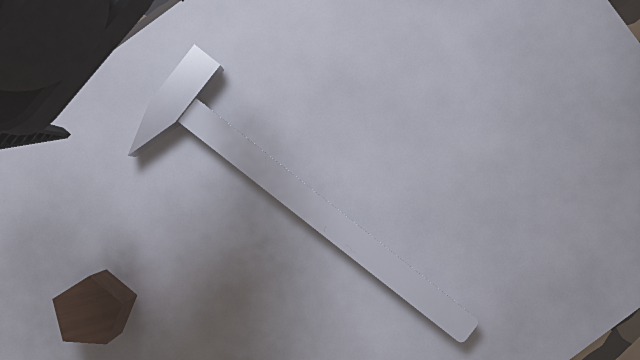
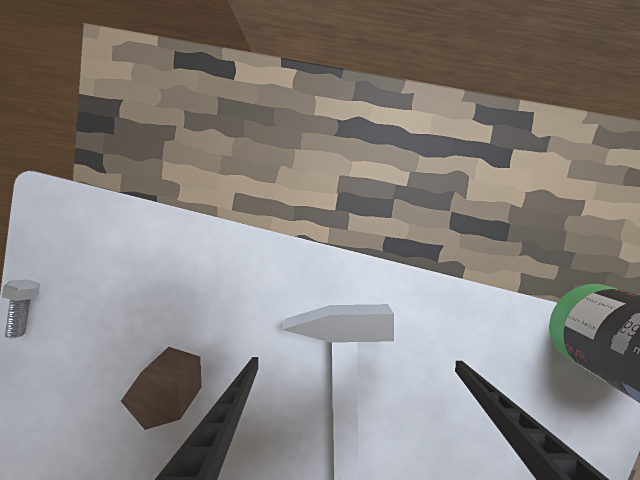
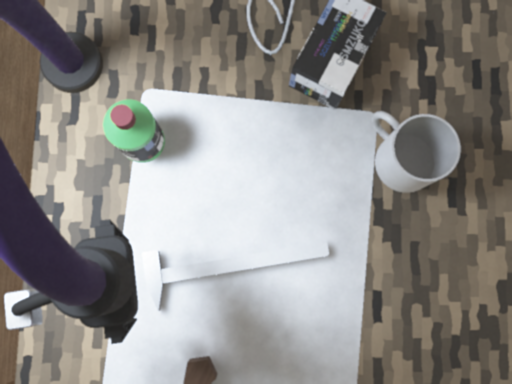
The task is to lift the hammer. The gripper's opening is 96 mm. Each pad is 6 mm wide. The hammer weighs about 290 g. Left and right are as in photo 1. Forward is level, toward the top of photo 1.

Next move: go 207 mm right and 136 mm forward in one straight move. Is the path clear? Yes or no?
No
